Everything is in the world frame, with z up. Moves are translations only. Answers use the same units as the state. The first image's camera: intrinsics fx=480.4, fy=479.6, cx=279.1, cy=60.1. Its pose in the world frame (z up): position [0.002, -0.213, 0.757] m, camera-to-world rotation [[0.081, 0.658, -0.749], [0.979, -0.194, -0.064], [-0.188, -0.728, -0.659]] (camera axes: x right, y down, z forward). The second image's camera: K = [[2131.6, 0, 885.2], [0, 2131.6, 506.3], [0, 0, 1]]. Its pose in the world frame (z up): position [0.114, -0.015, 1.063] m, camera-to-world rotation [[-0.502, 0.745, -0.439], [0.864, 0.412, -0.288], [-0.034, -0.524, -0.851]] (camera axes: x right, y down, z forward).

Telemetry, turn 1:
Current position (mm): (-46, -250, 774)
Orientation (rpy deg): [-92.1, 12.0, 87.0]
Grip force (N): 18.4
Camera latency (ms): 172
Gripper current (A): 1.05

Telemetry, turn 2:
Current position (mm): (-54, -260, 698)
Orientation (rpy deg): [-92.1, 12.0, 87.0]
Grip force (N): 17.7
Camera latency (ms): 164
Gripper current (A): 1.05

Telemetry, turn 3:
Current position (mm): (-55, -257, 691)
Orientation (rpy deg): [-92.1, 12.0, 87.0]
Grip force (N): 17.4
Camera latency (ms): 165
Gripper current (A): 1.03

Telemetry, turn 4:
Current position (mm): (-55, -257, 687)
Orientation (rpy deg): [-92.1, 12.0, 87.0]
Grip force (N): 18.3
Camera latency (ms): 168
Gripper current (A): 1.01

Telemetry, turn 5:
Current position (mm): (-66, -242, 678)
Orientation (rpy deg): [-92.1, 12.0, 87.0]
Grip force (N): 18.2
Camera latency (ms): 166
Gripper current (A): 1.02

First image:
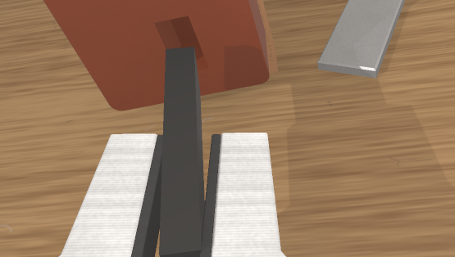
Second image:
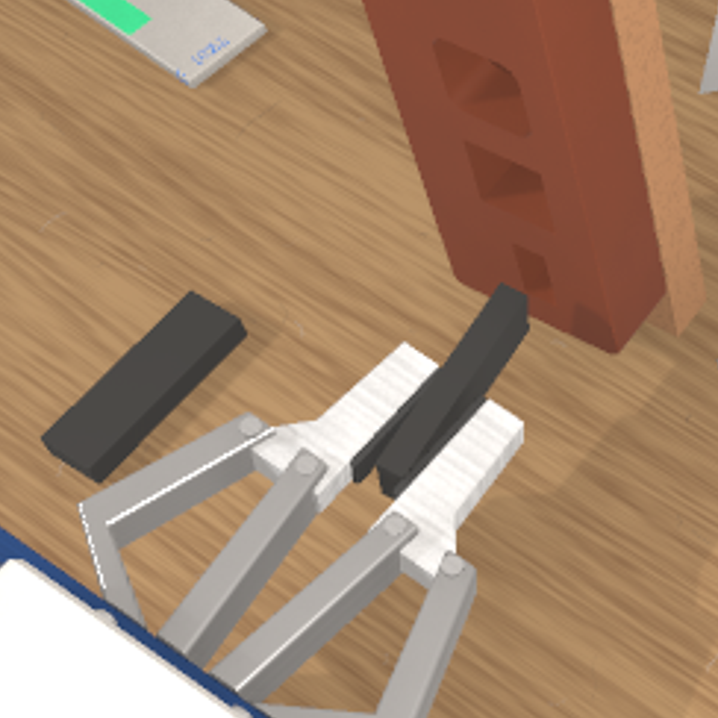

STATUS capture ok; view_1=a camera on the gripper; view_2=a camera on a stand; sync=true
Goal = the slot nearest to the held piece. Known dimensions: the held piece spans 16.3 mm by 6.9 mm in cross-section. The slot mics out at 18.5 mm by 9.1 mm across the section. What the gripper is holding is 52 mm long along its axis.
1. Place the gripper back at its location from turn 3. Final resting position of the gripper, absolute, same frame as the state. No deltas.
(-55, -257, 691)
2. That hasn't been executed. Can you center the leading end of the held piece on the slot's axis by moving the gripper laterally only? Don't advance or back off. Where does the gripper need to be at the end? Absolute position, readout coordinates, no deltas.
(-66, -243, 679)
